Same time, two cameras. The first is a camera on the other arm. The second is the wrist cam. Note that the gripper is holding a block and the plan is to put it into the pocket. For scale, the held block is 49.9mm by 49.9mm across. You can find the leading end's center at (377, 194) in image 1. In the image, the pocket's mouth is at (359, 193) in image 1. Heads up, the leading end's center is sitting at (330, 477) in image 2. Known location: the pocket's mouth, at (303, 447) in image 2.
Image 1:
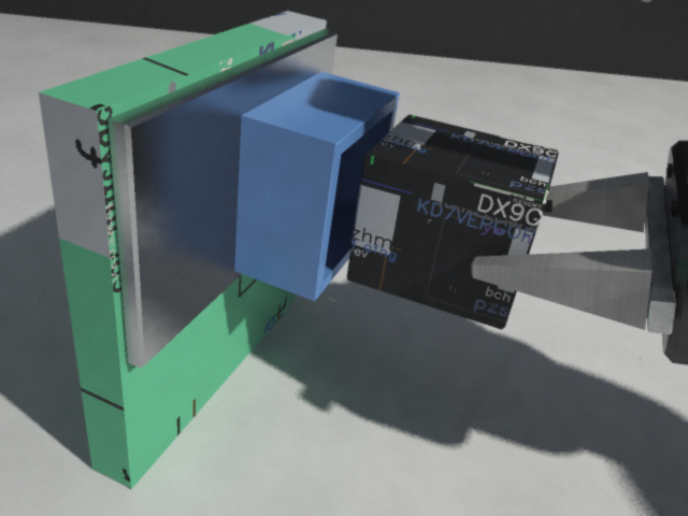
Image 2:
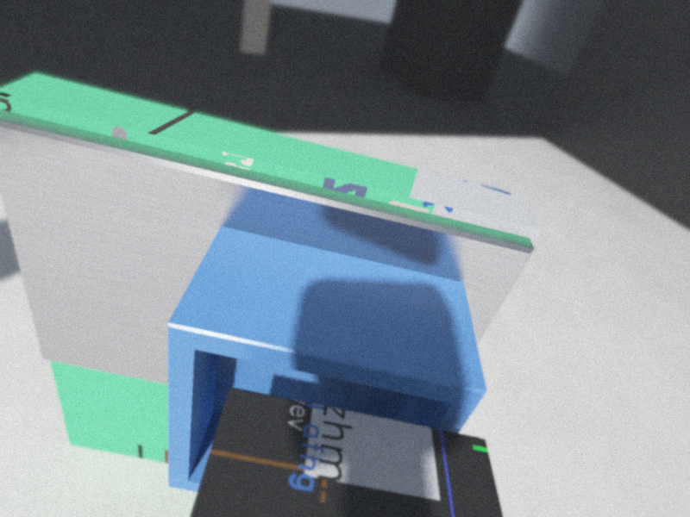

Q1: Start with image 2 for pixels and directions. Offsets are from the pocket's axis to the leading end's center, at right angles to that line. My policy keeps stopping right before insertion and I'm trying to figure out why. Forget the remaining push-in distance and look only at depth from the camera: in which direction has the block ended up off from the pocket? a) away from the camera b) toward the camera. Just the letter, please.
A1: a

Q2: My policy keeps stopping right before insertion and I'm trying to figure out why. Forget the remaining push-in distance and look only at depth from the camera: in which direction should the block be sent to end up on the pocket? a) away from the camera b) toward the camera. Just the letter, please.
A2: b

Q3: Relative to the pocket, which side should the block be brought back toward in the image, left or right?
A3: Left

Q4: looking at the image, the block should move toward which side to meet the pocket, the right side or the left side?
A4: the left side

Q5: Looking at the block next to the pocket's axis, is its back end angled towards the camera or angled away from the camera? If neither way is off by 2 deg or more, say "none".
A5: none

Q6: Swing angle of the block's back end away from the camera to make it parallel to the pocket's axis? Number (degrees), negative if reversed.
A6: 1

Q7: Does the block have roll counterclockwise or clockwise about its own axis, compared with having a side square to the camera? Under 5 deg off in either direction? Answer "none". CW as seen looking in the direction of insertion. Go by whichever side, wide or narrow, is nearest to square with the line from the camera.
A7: clockwise

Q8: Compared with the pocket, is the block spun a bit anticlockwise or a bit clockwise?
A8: clockwise

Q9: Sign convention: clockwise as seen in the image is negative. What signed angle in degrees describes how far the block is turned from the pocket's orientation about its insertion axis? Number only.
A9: -2

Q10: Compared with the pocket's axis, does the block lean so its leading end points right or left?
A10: left

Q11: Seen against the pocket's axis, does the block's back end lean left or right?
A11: right

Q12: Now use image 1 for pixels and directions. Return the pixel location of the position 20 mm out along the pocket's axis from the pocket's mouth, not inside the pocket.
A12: (409, 209)

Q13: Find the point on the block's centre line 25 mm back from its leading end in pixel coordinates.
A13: (440, 211)

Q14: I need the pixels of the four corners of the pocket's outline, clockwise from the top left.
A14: (341, 153), (393, 109), (372, 223), (322, 282)

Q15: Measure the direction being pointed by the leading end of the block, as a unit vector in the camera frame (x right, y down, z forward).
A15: [-0.92, -0.29, 0.26]

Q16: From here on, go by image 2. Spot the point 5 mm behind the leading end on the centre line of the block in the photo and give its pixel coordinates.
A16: (329, 500)

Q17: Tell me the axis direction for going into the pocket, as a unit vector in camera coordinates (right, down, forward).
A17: [0.07, -0.59, 0.81]

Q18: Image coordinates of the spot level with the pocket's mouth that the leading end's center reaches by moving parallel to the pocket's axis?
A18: (332, 457)

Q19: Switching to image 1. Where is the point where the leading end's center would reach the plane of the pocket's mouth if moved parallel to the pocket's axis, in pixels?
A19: (365, 190)
